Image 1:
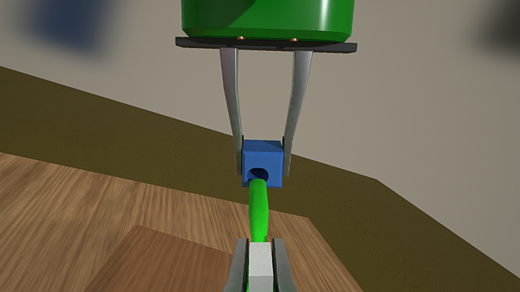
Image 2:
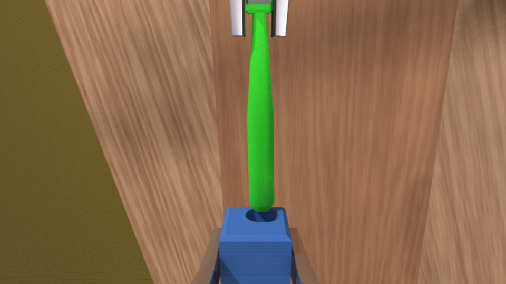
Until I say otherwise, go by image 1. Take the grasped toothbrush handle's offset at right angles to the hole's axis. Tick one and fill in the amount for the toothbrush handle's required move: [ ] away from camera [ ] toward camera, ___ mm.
Toward camera, 5 mm
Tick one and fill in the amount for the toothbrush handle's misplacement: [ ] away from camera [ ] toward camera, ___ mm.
Away from camera, 5 mm
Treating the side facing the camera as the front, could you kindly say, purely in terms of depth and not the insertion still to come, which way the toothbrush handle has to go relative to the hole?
Toward the front
